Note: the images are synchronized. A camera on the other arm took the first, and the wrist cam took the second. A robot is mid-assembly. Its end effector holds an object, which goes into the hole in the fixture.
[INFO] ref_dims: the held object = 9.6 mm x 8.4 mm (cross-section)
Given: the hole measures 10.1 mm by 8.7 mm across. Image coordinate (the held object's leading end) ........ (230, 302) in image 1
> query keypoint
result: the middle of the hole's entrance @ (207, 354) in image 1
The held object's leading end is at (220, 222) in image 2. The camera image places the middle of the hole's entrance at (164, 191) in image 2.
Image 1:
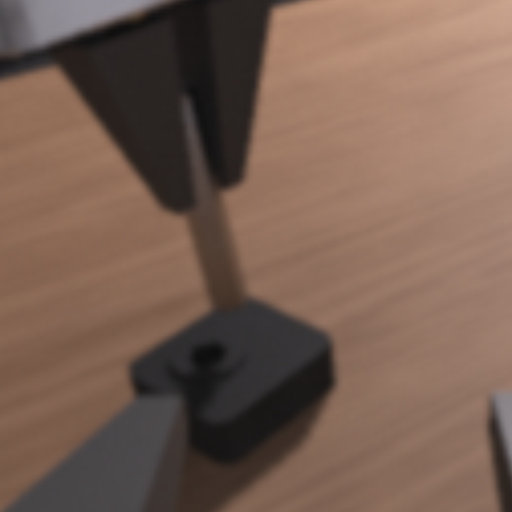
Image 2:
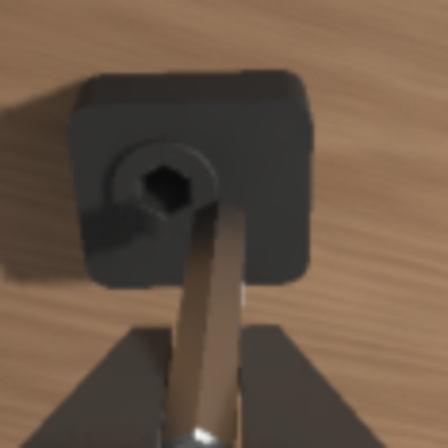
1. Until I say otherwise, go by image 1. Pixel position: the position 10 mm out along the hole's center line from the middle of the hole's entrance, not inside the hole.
(200, 322)
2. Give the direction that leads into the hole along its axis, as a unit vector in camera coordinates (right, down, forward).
[0.06, 0.78, 0.62]
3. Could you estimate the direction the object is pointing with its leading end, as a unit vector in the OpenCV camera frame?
[0.13, 0.78, 0.62]
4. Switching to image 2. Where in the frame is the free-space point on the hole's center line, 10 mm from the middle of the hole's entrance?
(161, 221)
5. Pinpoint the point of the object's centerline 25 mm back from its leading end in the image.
(212, 306)
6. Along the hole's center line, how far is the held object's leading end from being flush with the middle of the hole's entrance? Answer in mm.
10.4 mm
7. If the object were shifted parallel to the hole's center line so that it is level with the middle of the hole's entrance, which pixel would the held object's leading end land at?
(220, 192)
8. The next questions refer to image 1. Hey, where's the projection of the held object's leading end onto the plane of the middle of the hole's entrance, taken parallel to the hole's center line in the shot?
(236, 335)
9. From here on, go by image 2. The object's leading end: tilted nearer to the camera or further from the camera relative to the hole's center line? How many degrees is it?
3° further
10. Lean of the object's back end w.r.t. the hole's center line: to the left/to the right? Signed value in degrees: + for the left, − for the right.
3
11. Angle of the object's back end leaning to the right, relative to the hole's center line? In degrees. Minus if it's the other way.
-3
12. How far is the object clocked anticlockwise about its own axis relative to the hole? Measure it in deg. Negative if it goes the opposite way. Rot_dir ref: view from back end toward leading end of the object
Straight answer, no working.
-1
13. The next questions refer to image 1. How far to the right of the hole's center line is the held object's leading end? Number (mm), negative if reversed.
8.1
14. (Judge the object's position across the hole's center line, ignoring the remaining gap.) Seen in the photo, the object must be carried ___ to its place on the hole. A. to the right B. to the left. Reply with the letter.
B
